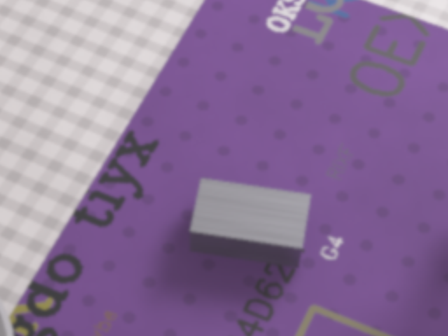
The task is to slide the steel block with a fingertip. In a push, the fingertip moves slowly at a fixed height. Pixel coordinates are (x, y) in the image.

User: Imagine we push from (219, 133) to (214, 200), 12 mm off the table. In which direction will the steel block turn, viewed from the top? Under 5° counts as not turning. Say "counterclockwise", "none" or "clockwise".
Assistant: counterclockwise
